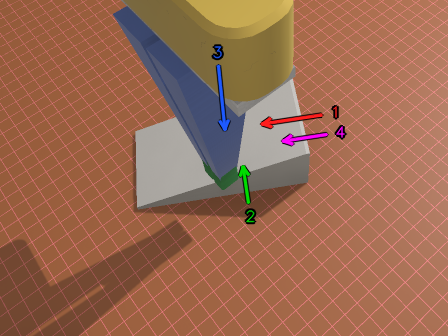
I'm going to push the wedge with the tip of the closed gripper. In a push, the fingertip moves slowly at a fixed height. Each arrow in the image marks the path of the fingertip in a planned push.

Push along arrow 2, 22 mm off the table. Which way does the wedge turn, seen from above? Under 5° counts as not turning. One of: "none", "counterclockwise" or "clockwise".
none
